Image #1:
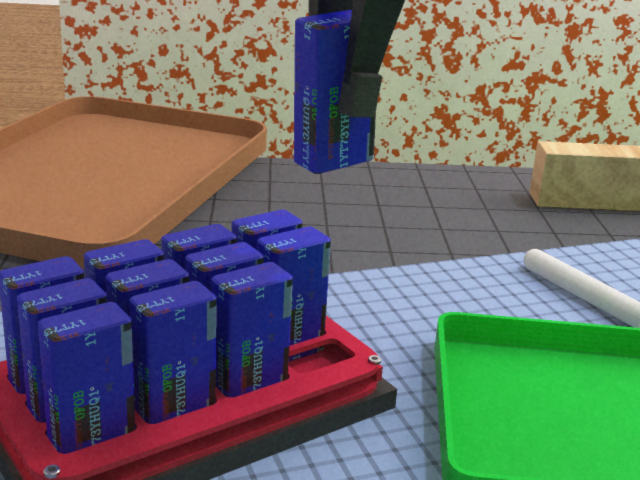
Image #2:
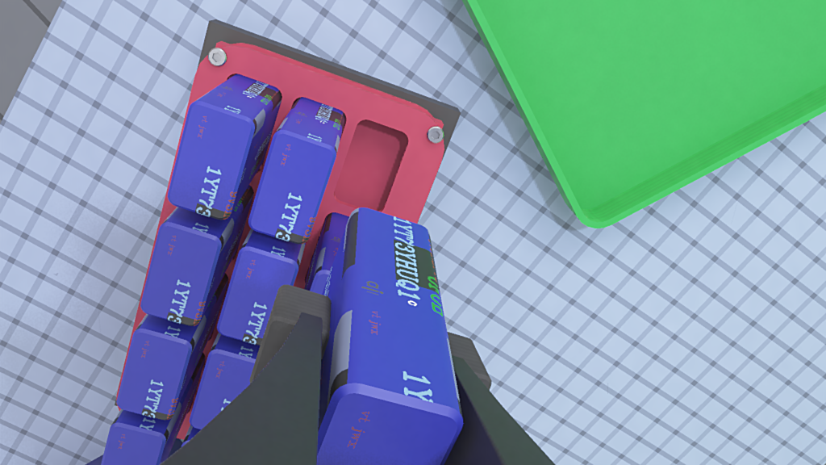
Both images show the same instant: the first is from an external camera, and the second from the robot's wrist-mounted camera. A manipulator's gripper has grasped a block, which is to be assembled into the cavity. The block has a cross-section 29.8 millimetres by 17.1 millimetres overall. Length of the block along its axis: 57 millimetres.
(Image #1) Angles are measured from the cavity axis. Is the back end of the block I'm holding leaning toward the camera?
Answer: Yes.
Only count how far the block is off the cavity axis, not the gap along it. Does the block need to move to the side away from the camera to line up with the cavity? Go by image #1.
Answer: No
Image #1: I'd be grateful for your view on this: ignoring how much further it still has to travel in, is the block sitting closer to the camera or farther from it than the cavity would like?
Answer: farther
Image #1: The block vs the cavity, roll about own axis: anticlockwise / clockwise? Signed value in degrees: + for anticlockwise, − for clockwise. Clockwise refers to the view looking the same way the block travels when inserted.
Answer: 0
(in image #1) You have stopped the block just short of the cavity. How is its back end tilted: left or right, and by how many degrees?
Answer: Left, 2°
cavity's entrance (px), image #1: [317, 355]
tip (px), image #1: [333, 161]
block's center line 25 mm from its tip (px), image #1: [335, 100]
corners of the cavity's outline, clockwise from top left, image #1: [276, 355], [334, 336], [358, 355], [300, 375]
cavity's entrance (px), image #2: [370, 168]
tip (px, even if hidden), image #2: [370, 276]
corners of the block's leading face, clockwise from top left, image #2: [356, 207], [428, 229], [383, 338], [316, 320]
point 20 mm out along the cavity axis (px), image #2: [370, 185]
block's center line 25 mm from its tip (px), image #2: [369, 344]
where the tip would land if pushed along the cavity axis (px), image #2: [372, 163]
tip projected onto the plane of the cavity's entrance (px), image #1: [321, 354]
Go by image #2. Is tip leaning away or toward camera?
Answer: toward
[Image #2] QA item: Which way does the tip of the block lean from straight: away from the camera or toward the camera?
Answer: The tip leans 3° toward the camera.
